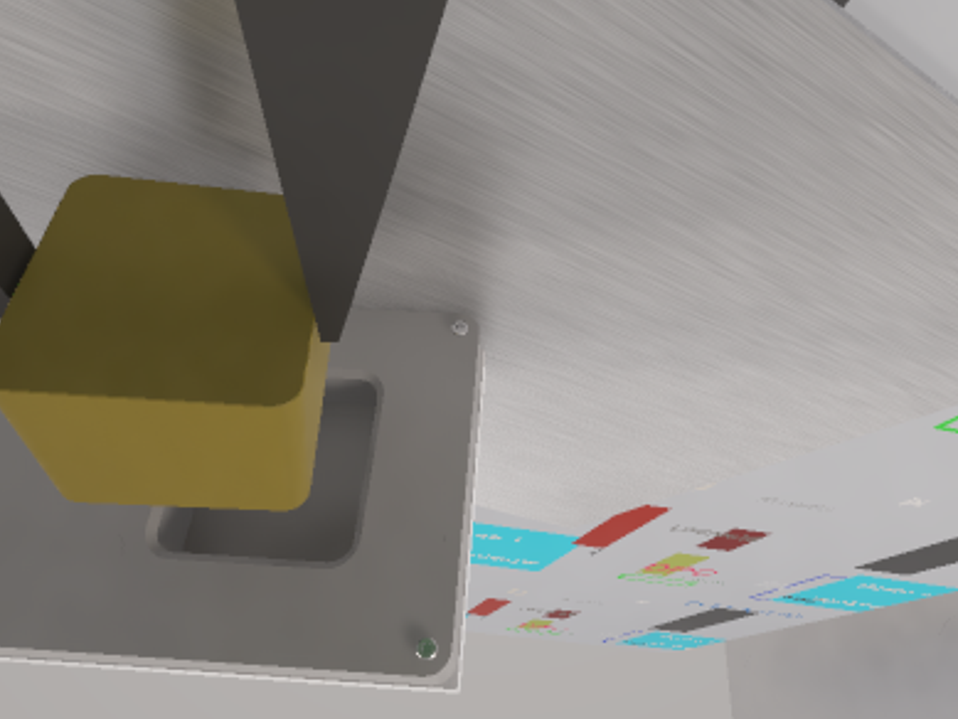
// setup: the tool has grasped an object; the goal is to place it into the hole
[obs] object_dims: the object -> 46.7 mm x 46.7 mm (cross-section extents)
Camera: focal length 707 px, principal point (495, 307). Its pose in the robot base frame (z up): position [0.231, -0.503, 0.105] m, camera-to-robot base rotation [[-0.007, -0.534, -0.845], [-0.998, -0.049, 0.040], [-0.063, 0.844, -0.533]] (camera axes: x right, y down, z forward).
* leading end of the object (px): (209, 401)
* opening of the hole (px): (270, 457)
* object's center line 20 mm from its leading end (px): (195, 348)
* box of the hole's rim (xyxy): [147, 367, 379, 561]
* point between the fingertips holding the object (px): (192, 319)
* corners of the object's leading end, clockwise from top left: (124, 306), (333, 323), (307, 512), (51, 501)
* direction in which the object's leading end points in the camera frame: [-0.18, 0.61, 0.77]
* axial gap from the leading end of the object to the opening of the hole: 35.2 mm
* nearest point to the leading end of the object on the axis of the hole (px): (225, 398)
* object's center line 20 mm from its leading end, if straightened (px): (172, 357)
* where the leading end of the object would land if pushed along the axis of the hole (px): (257, 460)
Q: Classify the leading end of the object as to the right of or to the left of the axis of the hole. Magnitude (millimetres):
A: left, 3.3 mm
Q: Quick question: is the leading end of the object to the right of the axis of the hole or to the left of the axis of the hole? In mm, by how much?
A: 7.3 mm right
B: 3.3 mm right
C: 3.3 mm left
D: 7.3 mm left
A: C
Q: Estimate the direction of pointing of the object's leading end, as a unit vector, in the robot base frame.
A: [-0.98, 0.18, 0.12]
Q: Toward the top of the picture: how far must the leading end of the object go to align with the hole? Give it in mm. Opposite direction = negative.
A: 0.7
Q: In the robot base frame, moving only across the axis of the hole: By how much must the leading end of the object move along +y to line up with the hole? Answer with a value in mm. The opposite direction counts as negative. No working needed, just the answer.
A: -3.2
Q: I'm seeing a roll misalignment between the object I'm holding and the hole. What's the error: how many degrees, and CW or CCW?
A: 5° CCW
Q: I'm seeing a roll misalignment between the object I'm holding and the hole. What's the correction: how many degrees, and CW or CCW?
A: 5° CW
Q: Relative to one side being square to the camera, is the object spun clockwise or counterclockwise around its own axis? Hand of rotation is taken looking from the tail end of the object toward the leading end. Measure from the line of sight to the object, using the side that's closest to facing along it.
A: clockwise
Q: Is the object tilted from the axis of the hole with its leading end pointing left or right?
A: left
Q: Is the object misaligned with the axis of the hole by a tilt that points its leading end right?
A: no
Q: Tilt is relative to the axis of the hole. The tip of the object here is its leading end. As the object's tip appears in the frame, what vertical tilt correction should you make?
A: Tip tilted up
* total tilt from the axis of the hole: 12°
